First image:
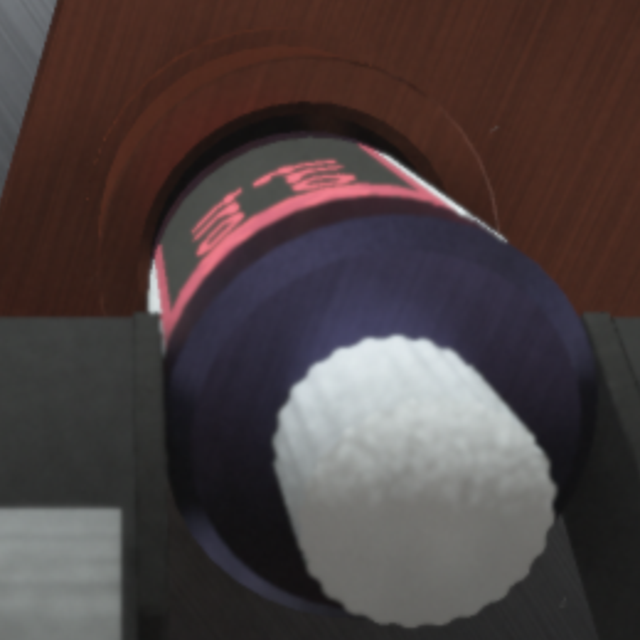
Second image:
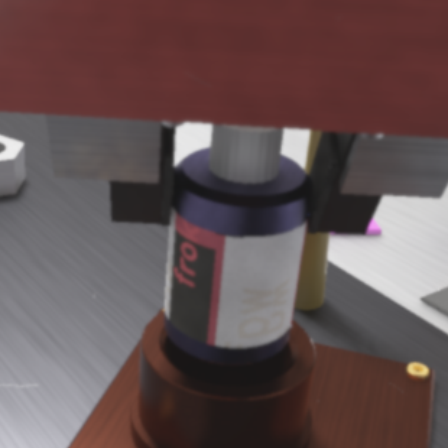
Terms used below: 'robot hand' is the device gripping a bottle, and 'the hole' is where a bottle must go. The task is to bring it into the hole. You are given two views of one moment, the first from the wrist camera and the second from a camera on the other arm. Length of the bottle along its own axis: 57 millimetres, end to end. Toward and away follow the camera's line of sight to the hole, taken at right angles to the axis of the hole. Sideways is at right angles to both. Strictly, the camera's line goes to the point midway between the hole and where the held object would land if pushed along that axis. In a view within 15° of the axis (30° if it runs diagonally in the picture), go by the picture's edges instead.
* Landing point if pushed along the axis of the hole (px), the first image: (289, 272)
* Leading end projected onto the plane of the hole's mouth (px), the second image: (225, 343)
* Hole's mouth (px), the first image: (297, 268)
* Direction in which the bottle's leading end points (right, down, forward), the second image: [-0.07, 0.87, 0.49]
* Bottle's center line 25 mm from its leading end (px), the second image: (235, 246)
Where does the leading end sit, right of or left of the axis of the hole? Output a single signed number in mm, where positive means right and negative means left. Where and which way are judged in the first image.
-1.0
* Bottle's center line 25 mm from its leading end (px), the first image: (334, 352)
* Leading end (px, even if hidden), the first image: (294, 280)
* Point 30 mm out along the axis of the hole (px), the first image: (347, 347)
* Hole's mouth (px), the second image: (228, 343)
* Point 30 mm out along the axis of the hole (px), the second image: (239, 240)
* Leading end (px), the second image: (226, 331)
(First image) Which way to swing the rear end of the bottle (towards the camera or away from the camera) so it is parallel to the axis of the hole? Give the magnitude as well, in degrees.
1° towards
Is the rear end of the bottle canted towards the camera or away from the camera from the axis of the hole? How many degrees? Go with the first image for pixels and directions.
1° away
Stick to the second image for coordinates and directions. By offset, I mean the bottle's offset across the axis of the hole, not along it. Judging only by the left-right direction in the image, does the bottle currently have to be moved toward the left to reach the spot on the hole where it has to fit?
No
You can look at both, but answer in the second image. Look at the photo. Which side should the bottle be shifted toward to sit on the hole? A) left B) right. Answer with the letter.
B
